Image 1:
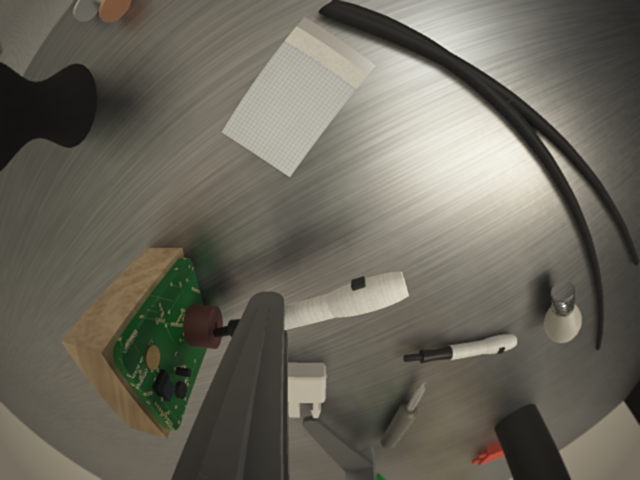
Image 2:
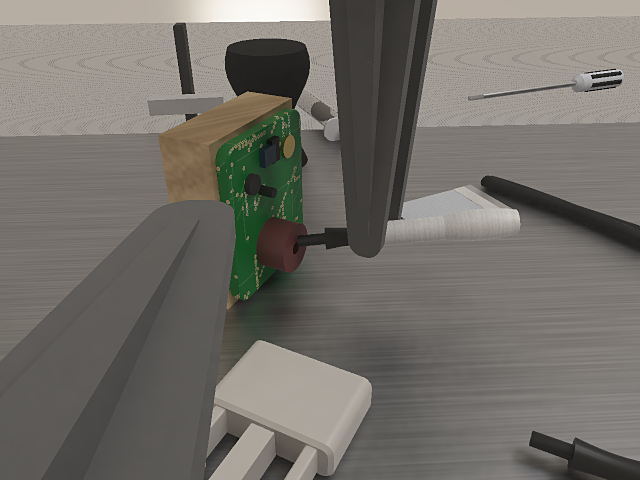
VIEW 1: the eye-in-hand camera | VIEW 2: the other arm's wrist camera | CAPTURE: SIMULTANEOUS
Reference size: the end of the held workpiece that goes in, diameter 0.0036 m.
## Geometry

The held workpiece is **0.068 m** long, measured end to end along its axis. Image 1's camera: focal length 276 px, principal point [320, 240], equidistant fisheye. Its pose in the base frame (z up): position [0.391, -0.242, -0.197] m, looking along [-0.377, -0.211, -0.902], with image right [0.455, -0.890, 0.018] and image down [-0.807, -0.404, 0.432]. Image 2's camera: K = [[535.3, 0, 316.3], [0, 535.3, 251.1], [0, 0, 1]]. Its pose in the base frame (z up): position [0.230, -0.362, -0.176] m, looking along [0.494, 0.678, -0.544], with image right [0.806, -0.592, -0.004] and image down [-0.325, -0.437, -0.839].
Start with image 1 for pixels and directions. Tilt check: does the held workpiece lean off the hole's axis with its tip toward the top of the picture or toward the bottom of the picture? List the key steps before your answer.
Tip at [216, 333]
50 mm back along its center line: [345, 301]
If it were straight, that would be at [354, 335]
The difference has a component of 31.0 px toward the top of the picture
At about 3.07 px/mm, that's 31.0 / 3.07 = 10.1 mm
Its tail end leans asin(10.1 / 50) = 12° that way, so its tip points toward the bottom of the picture
Answer: down
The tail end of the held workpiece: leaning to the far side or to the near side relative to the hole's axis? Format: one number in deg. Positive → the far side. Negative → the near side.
-23
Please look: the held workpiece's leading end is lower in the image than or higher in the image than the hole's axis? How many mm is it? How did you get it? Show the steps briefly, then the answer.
Tip at [216, 333], hole at [216, 327]
Gap along the axis ≈ 0.9 mm
Pushed straight in, it lands at [213, 332]
Its miss has a component of 5.5 px toward the bottom of the picture
Scale that way ≈ 2.65 px/mm
Offset = 5.5 / 2.65 = 2.1 mm
Answer: 2.1 mm lower
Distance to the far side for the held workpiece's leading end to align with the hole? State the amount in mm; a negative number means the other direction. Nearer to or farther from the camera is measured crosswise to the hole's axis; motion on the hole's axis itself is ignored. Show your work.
Image 1: tip at [216, 333], hole at [216, 327]
Image 2: tip at [298, 241], hole at [295, 248]
Let g be the gap along the axis, d the offset away from image 1's camera, and s the offset downward in image 1
s ≈ 2.1 mm
In image 1 it looks 0.1 mm out along the axis: 0.94 g + 0.35 d = 0.1
In image 2 it looks -2.4 mm across the axis (down is positive): 0.99 d - 0.15 s = -2.4
Solving: g = 0.9 mm, d = -2.1 mm
Answer: 2.1
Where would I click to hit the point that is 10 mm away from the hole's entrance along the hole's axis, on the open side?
[241, 329]
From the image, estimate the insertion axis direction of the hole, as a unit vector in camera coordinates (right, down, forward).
[-1.00, 0.01, -0.02]
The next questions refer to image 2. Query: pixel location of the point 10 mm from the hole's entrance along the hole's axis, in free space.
[323, 255]
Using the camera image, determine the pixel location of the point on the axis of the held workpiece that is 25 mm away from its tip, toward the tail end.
[376, 234]
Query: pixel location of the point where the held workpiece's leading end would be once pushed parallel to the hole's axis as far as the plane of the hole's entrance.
[295, 240]
